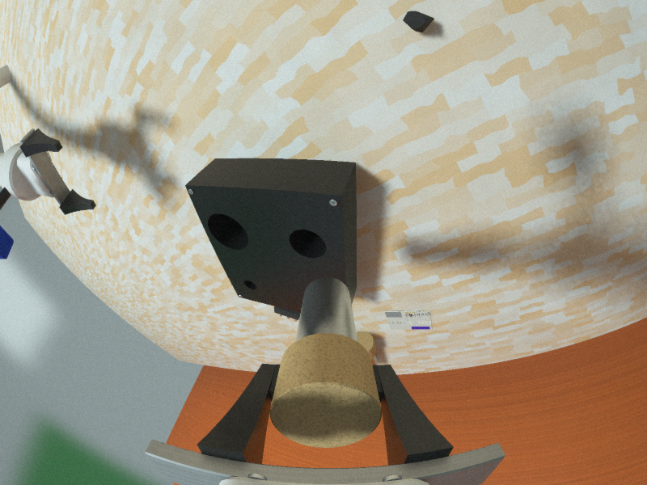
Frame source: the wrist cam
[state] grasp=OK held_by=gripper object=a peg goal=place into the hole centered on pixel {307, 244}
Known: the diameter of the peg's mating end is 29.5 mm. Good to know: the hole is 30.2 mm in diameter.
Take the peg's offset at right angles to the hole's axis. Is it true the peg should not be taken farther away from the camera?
No
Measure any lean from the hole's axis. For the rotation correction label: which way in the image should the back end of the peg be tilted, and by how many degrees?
Left, 5°
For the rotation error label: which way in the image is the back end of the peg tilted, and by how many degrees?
Right, 5°
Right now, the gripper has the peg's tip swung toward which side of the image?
Left
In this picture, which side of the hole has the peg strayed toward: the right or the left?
It has strayed toward the right.
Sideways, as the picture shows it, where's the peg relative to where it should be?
Too far right
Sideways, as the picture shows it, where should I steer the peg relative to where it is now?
Further left
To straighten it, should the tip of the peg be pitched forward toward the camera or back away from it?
The tip should be pitched forward toward the camera.
